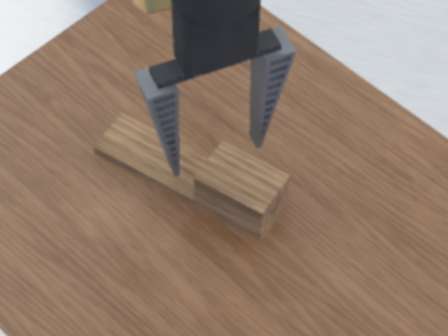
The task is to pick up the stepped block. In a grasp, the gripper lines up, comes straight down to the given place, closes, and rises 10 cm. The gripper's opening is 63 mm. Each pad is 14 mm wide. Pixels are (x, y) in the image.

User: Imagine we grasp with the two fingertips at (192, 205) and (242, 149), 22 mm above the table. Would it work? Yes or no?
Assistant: Yes
